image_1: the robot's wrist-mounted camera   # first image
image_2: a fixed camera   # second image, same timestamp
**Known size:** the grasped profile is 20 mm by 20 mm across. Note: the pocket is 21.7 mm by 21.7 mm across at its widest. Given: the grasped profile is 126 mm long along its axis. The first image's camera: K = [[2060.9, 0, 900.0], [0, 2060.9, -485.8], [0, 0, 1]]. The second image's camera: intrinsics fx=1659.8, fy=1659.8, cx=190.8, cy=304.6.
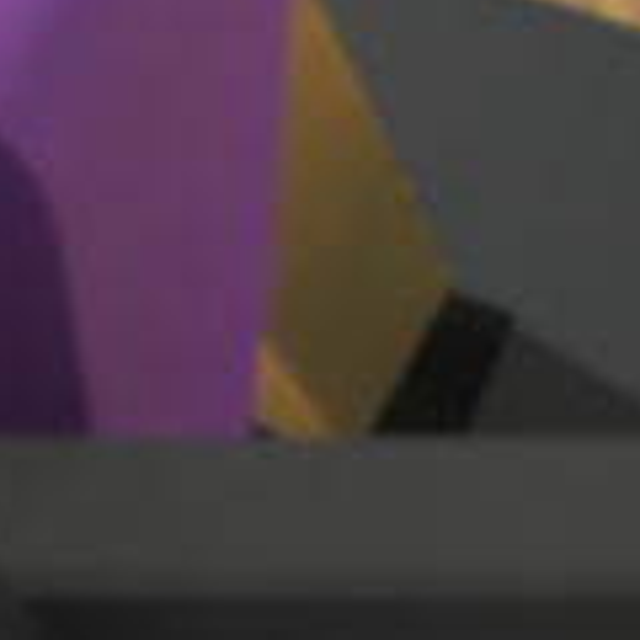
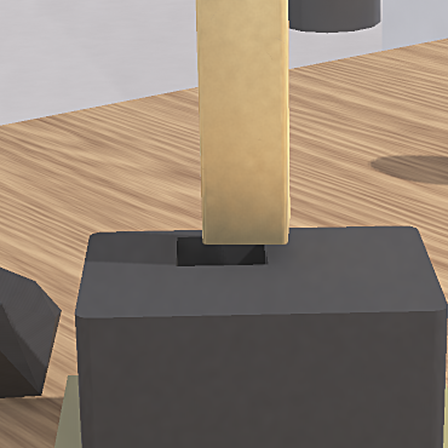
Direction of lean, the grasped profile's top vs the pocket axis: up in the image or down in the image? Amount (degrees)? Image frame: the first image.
up, 2.3°
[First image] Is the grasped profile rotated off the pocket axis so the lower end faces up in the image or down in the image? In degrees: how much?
down, 2.3°
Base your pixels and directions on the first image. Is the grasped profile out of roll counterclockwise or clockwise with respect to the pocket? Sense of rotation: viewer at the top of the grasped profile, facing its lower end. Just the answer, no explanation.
clockwise
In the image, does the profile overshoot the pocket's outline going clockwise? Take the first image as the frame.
Yes.
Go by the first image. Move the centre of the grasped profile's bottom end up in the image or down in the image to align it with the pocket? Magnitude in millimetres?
down, 4.1 mm
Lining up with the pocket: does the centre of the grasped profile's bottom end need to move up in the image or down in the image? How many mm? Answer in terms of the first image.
down, 4.1 mm
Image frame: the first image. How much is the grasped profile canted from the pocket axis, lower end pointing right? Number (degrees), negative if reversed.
-1.2
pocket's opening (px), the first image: (375, 384)
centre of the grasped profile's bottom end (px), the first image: (317, 326)
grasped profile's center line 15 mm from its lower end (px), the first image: (284, 277)
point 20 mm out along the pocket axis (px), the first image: (329, 333)
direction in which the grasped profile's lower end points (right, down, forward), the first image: [-0.02, 0.62, 0.79]
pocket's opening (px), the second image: (221, 250)
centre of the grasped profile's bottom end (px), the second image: (246, 229)
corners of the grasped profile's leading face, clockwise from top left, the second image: (208, 214), (289, 214), (287, 244), (202, 244)
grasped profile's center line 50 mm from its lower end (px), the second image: (243, 23)
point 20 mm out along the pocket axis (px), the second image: (220, 170)
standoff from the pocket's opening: 6.1 mm
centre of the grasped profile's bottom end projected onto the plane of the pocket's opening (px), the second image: (247, 253)
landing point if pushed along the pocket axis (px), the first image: (331, 342)
